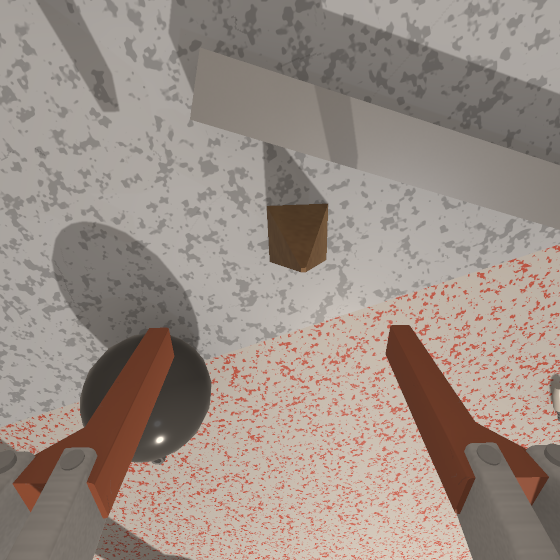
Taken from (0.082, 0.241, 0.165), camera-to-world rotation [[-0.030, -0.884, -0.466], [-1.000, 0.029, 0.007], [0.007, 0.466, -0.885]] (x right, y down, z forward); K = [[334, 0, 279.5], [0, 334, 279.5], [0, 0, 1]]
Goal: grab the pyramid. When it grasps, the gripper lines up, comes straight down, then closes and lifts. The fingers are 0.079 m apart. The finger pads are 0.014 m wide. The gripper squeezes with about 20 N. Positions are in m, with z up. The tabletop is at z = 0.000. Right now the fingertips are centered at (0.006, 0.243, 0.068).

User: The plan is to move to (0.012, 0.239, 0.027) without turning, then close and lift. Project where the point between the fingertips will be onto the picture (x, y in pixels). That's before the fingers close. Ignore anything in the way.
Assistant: (285, 275)

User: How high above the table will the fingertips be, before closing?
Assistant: 0.027 m

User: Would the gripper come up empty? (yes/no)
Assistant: no

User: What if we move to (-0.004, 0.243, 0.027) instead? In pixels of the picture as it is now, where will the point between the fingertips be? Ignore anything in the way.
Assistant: (279, 303)

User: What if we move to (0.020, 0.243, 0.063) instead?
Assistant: (278, 301)

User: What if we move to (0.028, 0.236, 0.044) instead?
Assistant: (294, 257)
